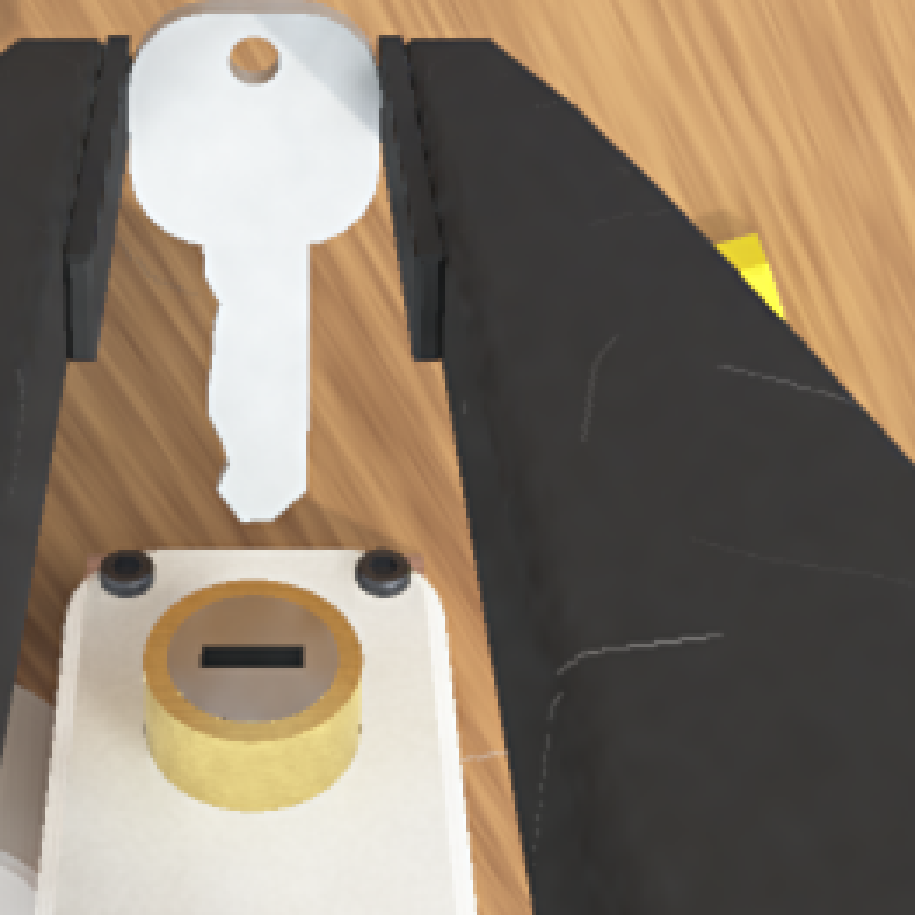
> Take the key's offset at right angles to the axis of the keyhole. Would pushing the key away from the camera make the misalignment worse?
Yes

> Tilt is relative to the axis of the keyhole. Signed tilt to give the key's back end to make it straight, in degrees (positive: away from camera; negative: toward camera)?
-10°

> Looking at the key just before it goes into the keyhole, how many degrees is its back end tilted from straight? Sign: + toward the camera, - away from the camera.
-10°
